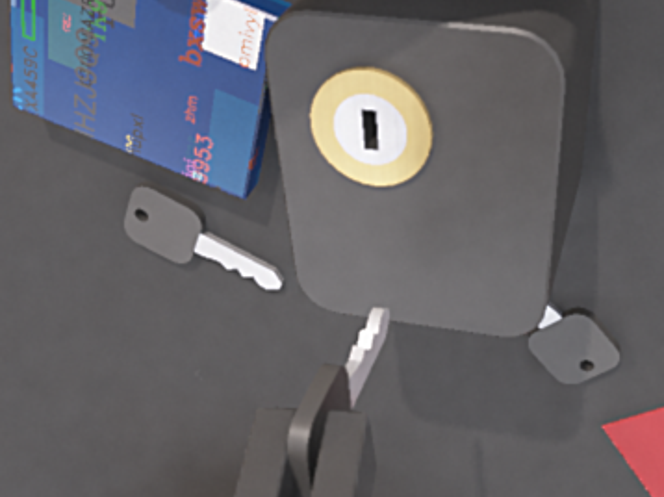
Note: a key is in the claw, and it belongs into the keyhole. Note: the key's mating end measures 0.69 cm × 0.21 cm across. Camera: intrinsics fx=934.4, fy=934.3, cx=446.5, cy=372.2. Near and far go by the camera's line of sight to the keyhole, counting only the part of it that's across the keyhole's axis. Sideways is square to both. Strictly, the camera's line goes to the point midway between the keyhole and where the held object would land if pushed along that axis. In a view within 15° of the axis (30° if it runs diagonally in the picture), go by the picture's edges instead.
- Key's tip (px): x=383, y=312
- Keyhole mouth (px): x=370, y=130
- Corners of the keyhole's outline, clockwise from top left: x=360, y=108, x=377, y=110, x=379, y=151, x=363, y=149
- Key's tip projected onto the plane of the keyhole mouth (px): x=394, y=290
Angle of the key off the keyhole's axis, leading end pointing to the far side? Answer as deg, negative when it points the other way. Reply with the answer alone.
+1
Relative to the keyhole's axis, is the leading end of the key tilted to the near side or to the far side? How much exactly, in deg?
1 deg to the far side
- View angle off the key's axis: 40 deg
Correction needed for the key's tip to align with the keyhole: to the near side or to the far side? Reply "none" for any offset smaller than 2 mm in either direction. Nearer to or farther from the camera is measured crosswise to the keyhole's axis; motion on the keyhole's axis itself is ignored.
Near side
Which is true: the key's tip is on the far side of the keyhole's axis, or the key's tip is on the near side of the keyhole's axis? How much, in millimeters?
29 mm to the far side
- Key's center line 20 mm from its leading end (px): x=350, y=380
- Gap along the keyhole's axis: 7 mm
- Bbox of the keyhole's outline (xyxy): [360, 108, 379, 151]
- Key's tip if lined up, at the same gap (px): x=357, y=150
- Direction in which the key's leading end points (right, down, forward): [0.23, -0.63, 0.74]
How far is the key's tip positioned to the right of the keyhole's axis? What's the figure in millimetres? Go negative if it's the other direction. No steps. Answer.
+17
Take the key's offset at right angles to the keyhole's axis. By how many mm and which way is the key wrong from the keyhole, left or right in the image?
17 mm right
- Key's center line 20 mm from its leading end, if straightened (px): x=351, y=382
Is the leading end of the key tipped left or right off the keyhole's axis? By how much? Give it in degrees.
1 deg right
